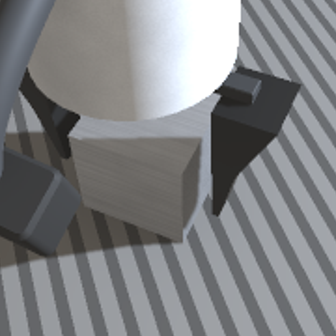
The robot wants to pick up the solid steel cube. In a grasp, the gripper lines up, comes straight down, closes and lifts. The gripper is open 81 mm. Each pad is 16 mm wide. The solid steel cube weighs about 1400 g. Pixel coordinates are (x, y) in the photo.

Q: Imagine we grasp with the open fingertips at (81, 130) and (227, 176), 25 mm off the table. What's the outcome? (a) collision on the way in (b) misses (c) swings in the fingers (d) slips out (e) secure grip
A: e
